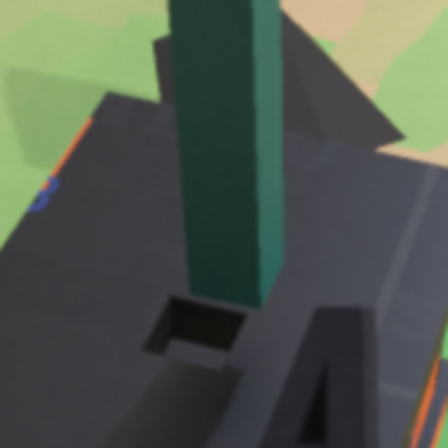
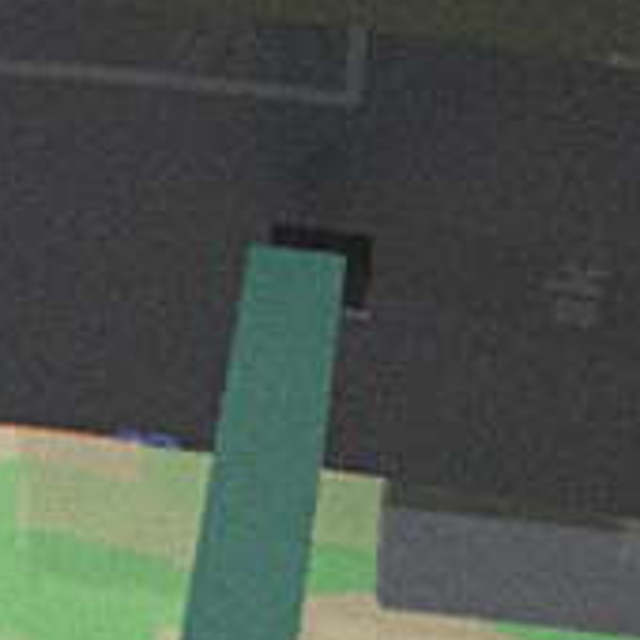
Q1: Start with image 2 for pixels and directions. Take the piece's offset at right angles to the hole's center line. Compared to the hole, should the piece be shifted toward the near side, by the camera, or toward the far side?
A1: Toward the far side, 4.1 mm.
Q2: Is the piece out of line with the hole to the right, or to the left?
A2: left
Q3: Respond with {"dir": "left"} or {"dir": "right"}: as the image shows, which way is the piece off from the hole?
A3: {"dir": "left"}
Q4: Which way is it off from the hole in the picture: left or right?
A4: Left
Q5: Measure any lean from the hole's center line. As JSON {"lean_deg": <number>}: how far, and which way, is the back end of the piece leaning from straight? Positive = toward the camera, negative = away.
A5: {"lean_deg": -2}
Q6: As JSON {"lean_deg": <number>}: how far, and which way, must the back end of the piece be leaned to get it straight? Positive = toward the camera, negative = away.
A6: {"lean_deg": 2}
